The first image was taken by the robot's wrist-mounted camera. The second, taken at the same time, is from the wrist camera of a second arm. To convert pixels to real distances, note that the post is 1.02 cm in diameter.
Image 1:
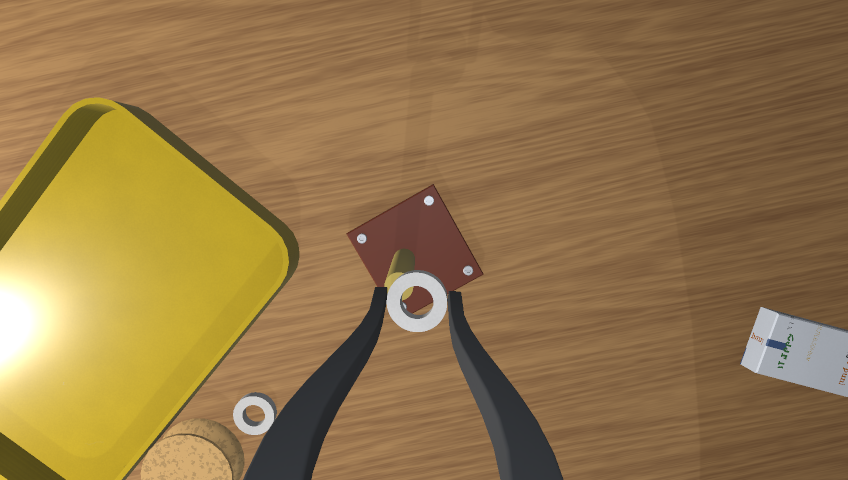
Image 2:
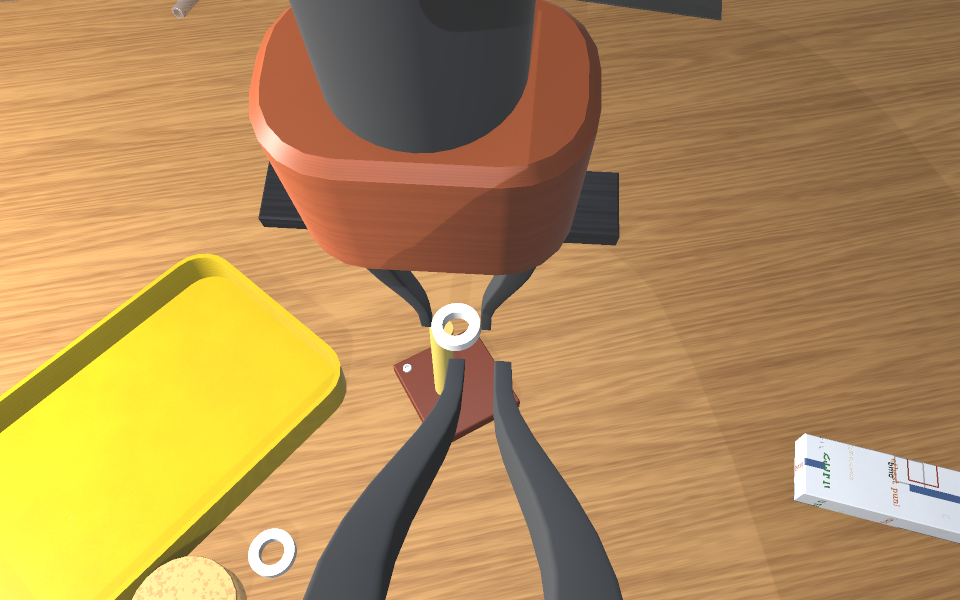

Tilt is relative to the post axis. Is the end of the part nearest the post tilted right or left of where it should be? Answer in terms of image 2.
right
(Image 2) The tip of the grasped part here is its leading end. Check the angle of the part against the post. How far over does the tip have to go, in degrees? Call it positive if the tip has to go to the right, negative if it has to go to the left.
-6°
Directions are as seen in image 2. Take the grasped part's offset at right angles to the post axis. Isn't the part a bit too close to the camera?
Yes
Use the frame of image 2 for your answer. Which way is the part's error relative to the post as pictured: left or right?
Right
